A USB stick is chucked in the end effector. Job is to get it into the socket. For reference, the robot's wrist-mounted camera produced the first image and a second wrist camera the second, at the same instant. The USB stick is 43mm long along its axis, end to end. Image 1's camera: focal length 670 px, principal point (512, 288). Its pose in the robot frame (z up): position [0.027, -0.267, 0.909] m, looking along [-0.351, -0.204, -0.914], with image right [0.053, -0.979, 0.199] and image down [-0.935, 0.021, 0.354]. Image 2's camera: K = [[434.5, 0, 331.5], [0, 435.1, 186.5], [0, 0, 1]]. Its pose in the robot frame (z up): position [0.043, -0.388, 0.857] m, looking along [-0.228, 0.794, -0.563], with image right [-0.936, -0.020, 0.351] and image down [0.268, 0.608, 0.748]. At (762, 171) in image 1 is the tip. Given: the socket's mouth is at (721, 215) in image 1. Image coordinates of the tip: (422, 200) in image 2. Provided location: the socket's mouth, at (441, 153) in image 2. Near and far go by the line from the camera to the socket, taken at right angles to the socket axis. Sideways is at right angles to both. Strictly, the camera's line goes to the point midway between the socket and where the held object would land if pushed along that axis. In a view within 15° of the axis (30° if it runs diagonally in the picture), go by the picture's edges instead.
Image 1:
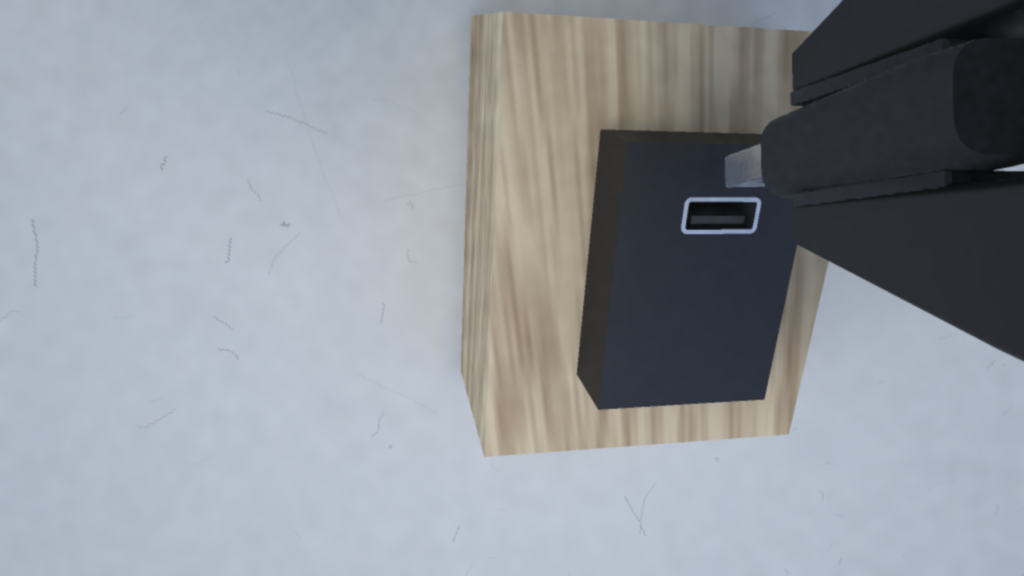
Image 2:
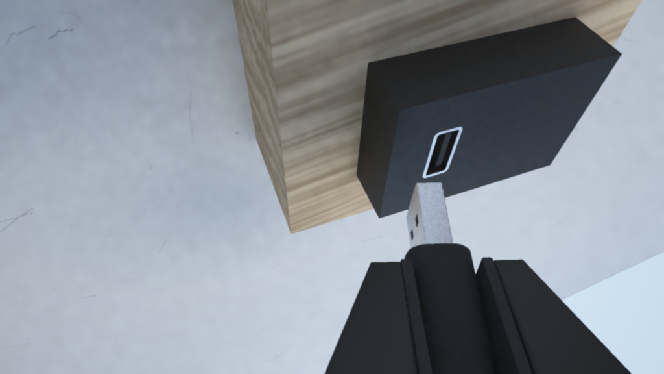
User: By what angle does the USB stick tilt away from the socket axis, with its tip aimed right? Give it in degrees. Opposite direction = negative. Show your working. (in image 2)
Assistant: Tip at (422, 200)
20 mm back along its center line: (439, 308)
If it were straight, that would be at (482, 297)
The difference has a component of 40.7 px left
At about 6.37 px/mm, that's 40.7 / 6.37 = 6.4 mm
Its tail end leans asin(6.4 / 20) = 19° that way, so its tip points right
Final answer: 19
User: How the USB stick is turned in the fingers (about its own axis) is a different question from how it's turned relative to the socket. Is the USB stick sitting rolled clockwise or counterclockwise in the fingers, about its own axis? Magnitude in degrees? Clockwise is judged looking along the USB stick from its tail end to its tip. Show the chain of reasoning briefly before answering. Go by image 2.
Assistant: Across its tip, its midline runs from (410, 200) to (435, 199)
Square in the fingers, that would run from (410, 200) to (435, 199)
So it's rolled about 0°
Final answer: 0 degrees
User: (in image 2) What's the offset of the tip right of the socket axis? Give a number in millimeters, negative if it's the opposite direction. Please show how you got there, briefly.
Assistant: Tip at (422, 200), socket at (441, 153)
Gap along the axis ≈ 9.1 mm
Pushed straight in, it lands at (400, 164)
Its miss has a component of 39.9 px left
Scale that way ≈ 5.17 px/mm
Offset = 39.9 / 5.17 = 7.7 mm
Final answer: -7.7
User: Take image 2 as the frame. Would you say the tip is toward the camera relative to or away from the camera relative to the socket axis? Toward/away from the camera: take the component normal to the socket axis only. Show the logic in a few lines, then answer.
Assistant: Image 2: tip at (422, 200), socket at (441, 153)
Image 1: tip at (762, 171), socket at (721, 215)
Let g be the gap along the axis, d the offset away from image 2's camera, and s the offset to the right in image 2
s ≈ -7.7 mm
In image 2 it looks 5.1 mm out along the axis: 0.86 g + 0.51 d + 0.03 s = 5.1
In image 1 it looks -8.4 mm across the axis (down is positive): 0.82 d + 0.58 s = -8.4
Solving: g = 9.0 mm, d = -4.8 mm
Final answer: Toward
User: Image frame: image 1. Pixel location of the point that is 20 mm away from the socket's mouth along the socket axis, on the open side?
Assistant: (791, 252)
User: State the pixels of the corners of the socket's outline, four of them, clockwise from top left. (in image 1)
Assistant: (688, 201), (757, 201), (752, 229), (684, 229)
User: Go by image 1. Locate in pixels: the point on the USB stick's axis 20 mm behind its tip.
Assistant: (849, 146)
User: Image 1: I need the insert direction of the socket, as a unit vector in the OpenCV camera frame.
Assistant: [-0.20, -0.35, 0.91]
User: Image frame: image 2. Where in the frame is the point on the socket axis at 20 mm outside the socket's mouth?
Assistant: (498, 234)
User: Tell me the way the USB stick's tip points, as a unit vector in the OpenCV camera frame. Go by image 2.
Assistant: [-0.02, -0.83, 0.55]
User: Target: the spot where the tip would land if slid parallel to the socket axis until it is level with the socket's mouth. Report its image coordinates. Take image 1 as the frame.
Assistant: (732, 160)
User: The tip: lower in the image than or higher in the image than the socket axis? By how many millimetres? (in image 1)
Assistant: 8.6 mm higher
